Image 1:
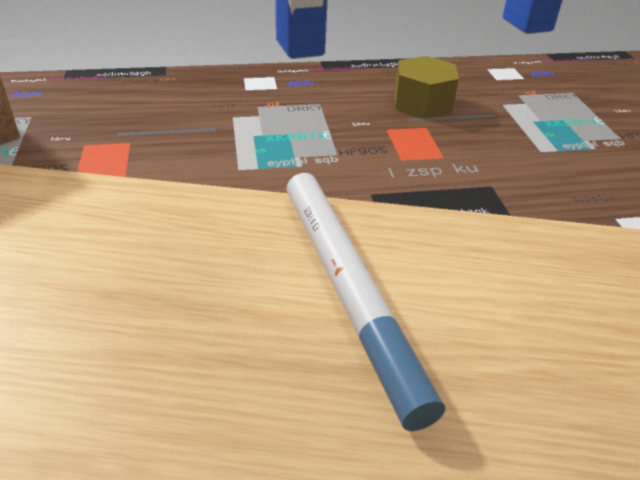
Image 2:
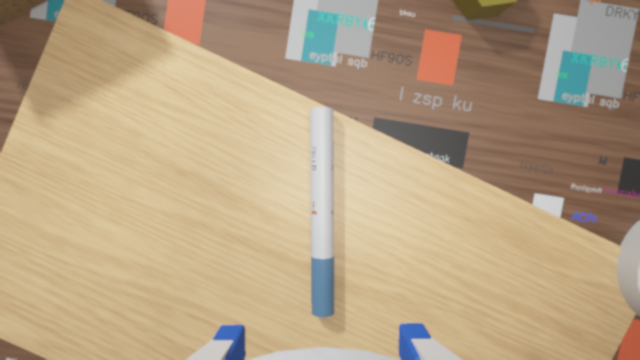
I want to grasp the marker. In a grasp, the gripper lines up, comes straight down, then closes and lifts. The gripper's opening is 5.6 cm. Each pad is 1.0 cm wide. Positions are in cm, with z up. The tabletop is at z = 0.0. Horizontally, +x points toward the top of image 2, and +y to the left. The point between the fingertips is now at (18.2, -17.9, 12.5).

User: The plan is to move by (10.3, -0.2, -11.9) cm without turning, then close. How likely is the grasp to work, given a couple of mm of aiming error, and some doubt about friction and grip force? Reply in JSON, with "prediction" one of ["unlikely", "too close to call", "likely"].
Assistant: {"prediction": "likely"}

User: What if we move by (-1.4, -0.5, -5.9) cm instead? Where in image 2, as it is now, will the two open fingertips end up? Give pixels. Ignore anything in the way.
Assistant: (278, 311) and (383, 310)

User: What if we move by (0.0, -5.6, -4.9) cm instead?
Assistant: (377, 292) and (488, 291)

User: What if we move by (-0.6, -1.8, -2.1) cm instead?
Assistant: (298, 331) and (430, 329)

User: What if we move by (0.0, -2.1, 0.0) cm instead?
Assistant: (301, 341) and (454, 340)
